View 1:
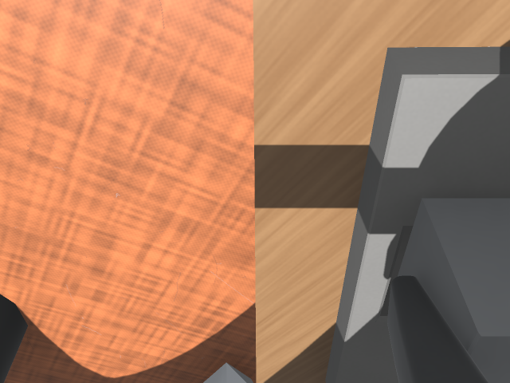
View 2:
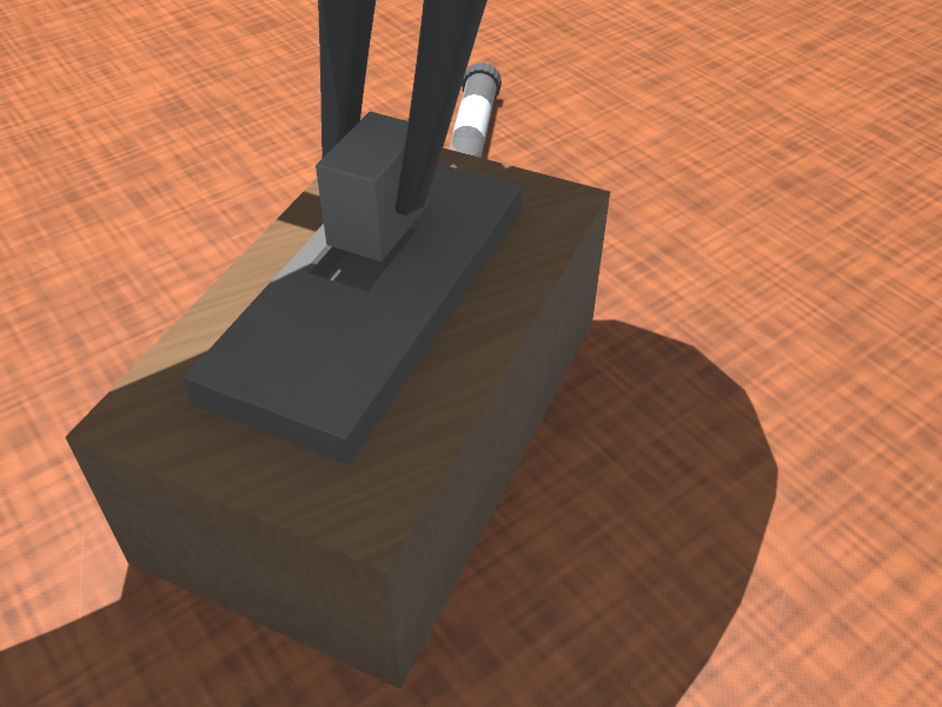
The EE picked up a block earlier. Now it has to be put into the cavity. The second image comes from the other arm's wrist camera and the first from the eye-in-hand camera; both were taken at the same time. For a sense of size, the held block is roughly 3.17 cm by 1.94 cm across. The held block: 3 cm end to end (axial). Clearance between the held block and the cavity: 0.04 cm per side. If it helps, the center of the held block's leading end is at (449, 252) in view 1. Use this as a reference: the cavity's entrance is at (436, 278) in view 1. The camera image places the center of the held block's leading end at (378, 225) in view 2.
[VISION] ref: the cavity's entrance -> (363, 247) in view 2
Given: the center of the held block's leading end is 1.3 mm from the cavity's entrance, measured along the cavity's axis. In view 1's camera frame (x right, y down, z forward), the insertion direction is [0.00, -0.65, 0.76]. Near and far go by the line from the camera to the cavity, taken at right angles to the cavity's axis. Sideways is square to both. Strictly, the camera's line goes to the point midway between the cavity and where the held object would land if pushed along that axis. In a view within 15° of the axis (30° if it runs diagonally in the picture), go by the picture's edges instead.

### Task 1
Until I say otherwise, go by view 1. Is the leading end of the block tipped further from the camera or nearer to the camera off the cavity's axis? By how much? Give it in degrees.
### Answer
0°
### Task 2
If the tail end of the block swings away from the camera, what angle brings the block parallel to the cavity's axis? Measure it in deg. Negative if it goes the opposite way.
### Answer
0
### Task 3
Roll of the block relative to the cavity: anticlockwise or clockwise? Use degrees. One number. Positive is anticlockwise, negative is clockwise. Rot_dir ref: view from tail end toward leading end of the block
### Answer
0
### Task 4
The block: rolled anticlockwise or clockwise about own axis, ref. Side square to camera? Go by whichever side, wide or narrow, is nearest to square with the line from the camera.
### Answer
clockwise
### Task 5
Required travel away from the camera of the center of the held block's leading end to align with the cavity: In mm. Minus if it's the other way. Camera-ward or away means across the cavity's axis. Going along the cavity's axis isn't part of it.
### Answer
9.5
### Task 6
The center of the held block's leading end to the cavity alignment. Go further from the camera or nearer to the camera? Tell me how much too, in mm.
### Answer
9.5 mm further
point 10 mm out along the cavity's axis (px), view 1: (449, 315)
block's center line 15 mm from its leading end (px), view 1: (474, 311)
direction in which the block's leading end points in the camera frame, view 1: [0.00, -0.65, 0.76]
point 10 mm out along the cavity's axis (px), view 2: (360, 222)
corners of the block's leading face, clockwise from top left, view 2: (376, 191), (426, 205), (381, 261), (328, 245)
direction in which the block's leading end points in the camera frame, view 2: [0.01, 0.69, 0.72]
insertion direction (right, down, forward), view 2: [0.01, 0.69, 0.72]
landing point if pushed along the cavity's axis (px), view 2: (379, 228)
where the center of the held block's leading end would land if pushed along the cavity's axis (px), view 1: (447, 247)
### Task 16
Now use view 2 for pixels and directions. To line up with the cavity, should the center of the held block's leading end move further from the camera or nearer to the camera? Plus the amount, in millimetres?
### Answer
9.1 mm nearer
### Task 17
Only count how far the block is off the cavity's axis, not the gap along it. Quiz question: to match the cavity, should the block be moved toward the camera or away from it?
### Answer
Toward it
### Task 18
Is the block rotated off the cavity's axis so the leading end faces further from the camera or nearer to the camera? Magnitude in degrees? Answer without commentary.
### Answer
0°
